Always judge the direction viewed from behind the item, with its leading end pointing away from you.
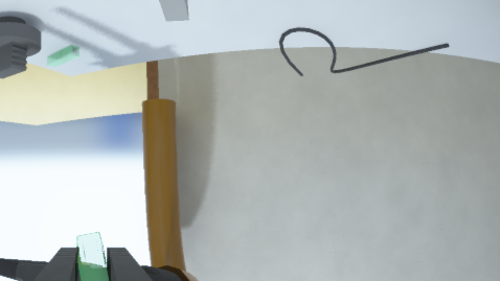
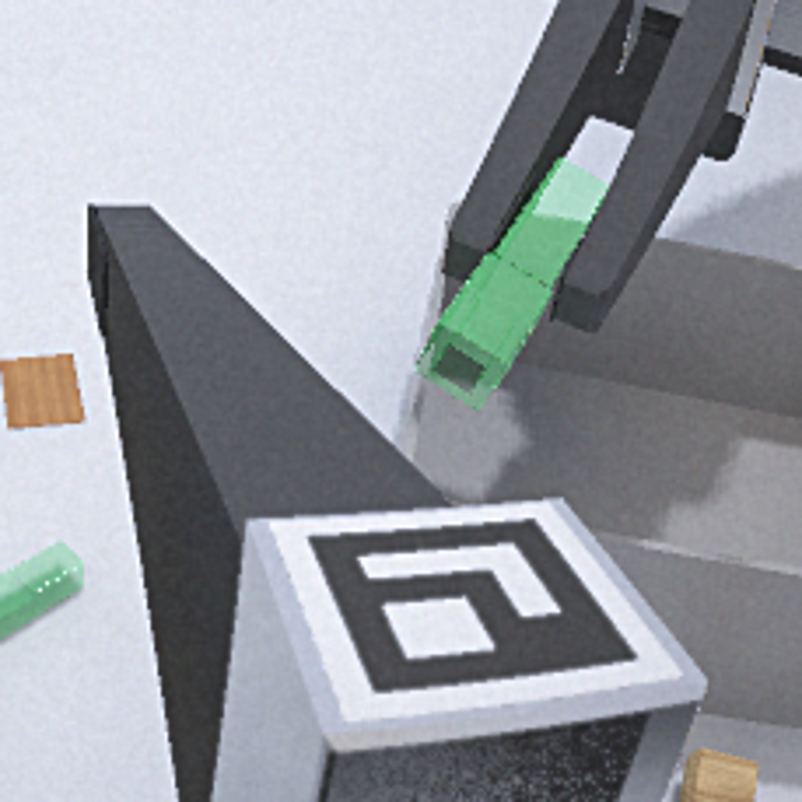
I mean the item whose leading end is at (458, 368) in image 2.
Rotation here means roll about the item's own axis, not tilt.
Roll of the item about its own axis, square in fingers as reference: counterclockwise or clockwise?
Counterclockwise
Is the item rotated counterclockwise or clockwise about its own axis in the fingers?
Counterclockwise
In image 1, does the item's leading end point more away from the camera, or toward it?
Away
